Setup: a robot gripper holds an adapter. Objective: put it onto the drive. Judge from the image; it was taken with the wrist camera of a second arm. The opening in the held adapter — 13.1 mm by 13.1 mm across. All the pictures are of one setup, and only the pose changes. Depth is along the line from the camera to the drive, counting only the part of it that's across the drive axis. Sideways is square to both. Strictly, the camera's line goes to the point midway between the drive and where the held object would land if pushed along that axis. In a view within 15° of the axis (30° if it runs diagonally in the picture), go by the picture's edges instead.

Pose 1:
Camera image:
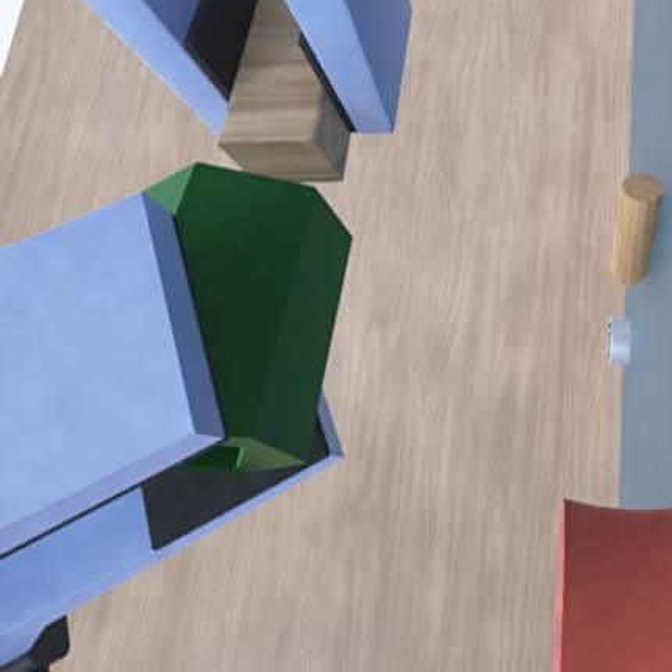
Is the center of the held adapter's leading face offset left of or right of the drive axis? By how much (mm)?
left, 2.6 mm
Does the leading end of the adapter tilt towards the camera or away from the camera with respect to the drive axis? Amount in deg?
away, 5.7 deg
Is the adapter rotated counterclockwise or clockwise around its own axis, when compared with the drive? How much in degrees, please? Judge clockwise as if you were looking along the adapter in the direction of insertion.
clockwise, 26.6 deg

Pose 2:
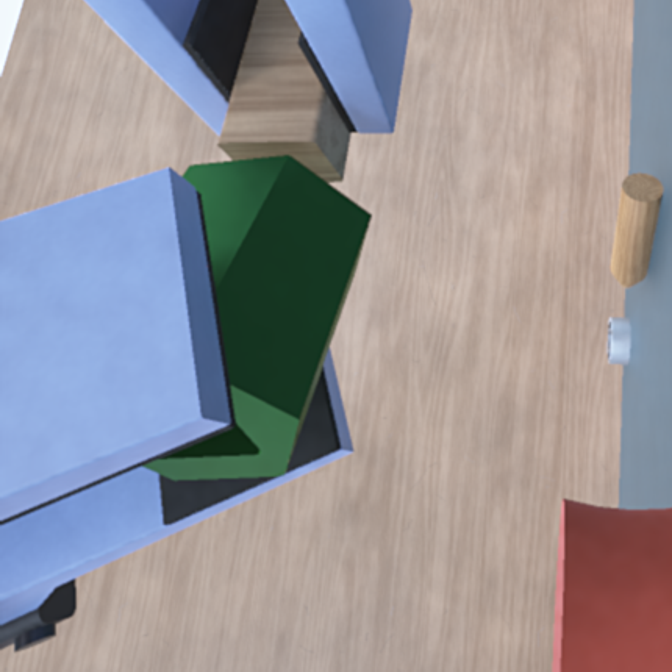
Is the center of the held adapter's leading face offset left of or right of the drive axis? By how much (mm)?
right, 1.0 mm
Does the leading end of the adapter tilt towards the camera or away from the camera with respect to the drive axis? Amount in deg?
away, 19.2 deg
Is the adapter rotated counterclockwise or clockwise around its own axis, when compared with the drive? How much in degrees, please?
counterclockwise, 8.1 deg

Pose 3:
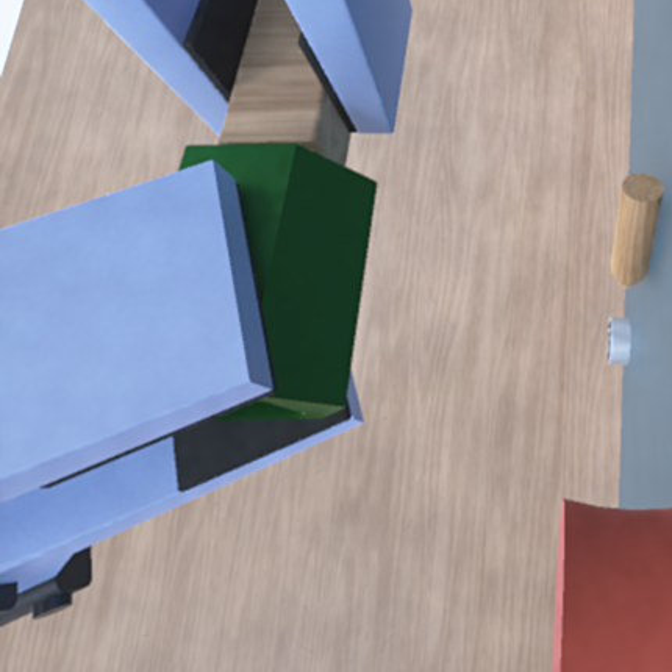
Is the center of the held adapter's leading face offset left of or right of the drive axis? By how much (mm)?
0.0 mm
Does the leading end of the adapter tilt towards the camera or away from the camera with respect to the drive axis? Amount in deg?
0.0 deg
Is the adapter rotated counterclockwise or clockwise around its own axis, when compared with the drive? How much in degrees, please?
0.0 deg

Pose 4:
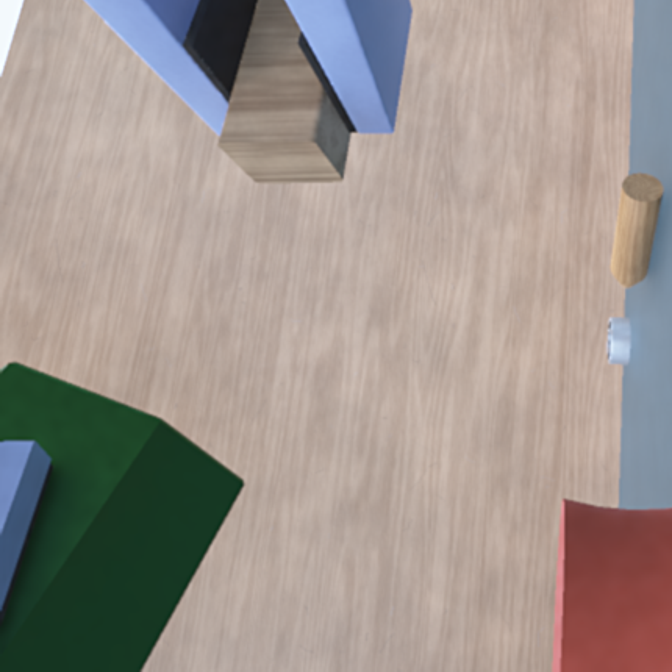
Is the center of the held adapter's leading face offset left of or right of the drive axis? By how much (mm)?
left, 9.7 mm
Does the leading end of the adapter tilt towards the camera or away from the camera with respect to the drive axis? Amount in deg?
away, 6.9 deg
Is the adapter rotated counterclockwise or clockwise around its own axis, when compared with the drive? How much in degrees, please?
clockwise, 15.7 deg
